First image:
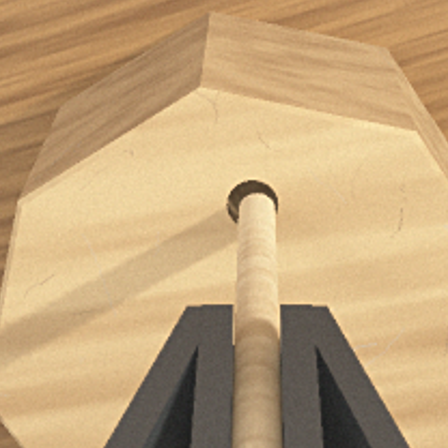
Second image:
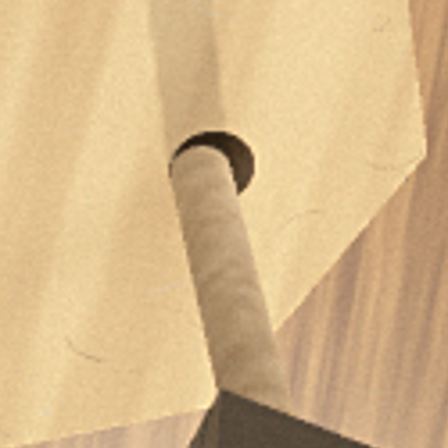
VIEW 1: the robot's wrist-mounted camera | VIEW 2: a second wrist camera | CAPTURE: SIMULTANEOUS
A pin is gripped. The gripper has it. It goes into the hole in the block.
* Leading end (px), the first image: (256, 210)
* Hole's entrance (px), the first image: (252, 204)
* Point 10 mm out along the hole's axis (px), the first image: (252, 235)
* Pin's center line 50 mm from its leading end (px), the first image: (256, 413)
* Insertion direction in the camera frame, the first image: [0.00, -0.24, 0.97]
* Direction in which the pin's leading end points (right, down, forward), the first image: [0.00, -0.24, 0.97]
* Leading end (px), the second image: (200, 172)
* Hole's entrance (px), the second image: (211, 168)
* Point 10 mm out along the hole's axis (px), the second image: (231, 246)
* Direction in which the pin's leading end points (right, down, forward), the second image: [-0.15, -0.45, 0.88]
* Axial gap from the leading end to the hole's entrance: 0.2 mm
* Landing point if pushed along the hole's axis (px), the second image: (199, 171)
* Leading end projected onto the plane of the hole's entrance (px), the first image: (256, 210)
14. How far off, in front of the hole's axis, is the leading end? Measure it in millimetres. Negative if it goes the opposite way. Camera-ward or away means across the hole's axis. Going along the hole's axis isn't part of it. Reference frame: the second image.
0.0
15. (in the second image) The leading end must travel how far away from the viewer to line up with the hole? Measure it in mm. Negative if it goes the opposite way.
0.0
